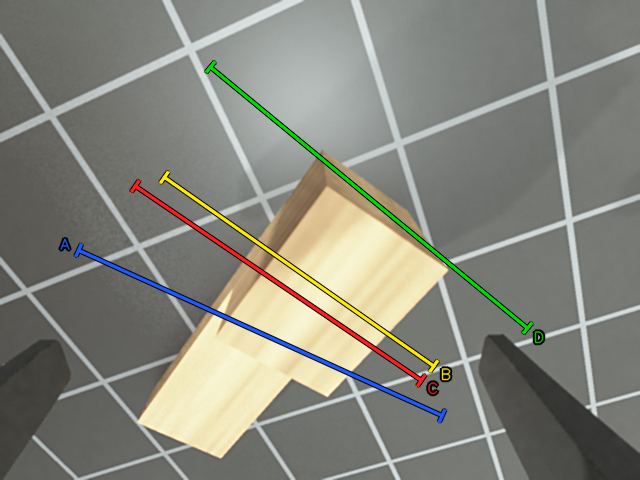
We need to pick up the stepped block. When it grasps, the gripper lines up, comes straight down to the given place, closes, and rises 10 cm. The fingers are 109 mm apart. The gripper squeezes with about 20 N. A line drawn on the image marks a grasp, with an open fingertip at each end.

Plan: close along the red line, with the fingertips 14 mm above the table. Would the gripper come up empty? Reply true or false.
false

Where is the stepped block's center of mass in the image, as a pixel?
(283, 309)
